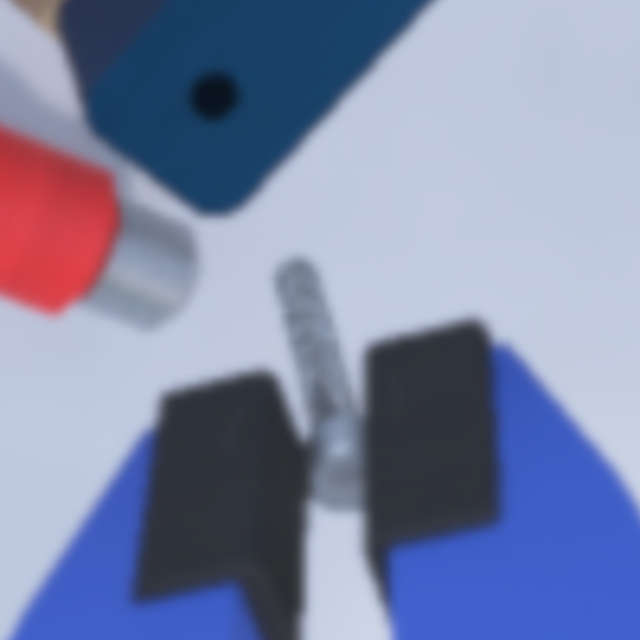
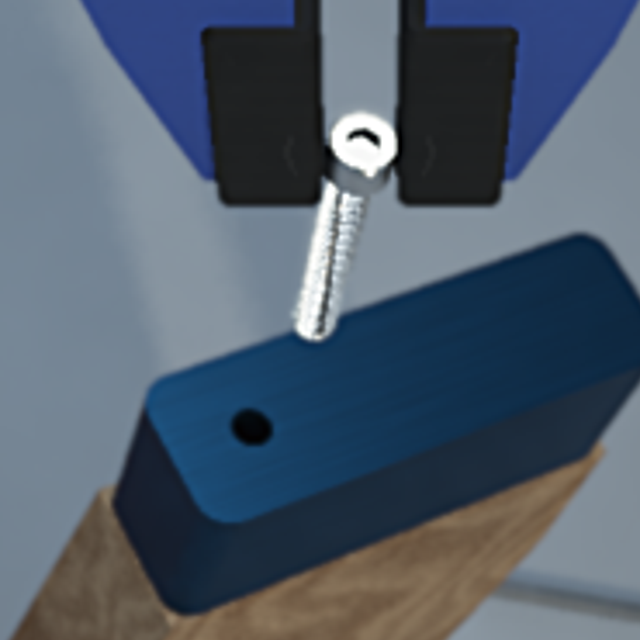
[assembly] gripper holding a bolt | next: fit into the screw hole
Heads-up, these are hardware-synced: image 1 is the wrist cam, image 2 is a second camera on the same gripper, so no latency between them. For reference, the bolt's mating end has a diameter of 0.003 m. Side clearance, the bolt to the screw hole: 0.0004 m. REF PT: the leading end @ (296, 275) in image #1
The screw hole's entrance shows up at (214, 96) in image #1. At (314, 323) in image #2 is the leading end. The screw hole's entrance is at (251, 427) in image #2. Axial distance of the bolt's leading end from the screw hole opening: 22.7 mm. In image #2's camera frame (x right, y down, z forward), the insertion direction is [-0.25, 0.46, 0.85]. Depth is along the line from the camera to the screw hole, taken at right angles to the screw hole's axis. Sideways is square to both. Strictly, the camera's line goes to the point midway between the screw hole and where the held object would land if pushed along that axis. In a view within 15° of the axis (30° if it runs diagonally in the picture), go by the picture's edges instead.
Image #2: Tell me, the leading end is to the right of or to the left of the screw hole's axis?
right

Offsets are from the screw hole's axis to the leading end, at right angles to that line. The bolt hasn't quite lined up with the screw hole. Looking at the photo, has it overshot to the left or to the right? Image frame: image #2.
It has overshot to the right.

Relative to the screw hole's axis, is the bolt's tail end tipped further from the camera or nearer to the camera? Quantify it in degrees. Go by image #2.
3° nearer

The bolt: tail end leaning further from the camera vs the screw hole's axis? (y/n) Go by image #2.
no

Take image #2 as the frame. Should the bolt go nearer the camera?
No

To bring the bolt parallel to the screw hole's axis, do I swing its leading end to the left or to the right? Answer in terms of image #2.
left

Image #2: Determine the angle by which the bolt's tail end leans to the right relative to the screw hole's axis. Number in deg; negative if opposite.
-4
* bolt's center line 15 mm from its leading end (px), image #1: (328, 402)
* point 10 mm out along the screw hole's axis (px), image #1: (240, 150)
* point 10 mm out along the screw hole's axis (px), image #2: (277, 367)
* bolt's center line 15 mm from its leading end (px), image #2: (344, 211)
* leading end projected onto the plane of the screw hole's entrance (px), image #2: (252, 465)
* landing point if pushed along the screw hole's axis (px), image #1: (231, 139)
